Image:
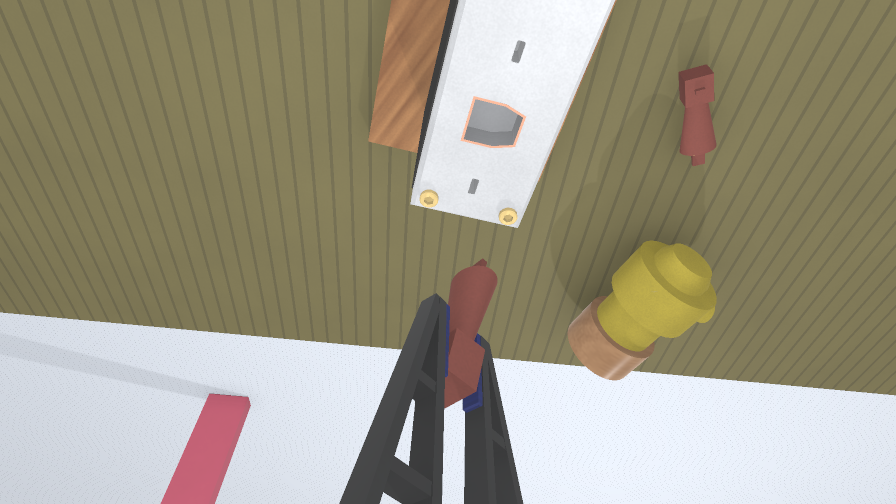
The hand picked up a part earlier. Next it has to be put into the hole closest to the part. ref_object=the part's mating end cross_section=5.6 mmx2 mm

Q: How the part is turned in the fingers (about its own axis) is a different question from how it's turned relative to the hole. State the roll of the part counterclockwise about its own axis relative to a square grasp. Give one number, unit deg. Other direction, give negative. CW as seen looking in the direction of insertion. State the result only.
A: 12

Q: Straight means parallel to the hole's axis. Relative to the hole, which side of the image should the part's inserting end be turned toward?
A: Left

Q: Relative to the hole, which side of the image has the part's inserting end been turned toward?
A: Right

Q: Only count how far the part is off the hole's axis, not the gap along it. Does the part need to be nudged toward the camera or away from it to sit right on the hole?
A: Toward it

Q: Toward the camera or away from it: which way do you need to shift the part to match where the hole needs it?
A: Toward

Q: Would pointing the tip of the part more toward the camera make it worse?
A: No

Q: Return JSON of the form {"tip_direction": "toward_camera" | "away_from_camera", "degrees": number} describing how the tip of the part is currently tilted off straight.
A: {"tip_direction": "away_from_camera", "degrees": 3}

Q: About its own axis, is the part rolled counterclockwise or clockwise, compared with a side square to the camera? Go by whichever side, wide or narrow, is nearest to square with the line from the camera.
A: clockwise

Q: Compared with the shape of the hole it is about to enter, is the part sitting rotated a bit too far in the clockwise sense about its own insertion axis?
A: Yes
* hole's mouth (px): [473, 186]
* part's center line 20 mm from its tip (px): [466, 311]
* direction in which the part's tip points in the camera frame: [0.21, -0.60, 0.77]
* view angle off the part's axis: 40 degrees

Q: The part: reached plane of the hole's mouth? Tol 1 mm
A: no
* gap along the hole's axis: 3.0 cm
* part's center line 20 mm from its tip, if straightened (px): [479, 315]
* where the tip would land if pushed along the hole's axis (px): [478, 205]
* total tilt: 10 degrees
